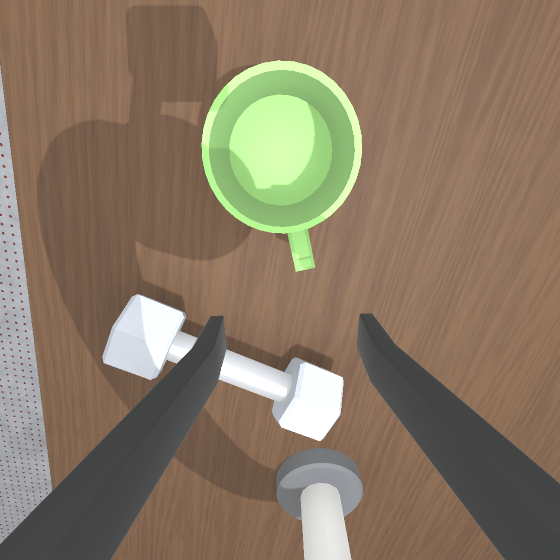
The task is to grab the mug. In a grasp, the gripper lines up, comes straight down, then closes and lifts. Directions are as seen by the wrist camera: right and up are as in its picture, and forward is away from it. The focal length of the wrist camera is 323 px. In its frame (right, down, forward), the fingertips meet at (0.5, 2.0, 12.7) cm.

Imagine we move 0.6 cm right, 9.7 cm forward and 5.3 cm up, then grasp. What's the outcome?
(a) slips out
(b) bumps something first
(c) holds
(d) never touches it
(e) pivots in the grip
c

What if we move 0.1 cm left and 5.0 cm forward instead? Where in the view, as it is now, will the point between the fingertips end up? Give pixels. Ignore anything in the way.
(286, 317)

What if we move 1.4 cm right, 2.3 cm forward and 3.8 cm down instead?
(320, 407)
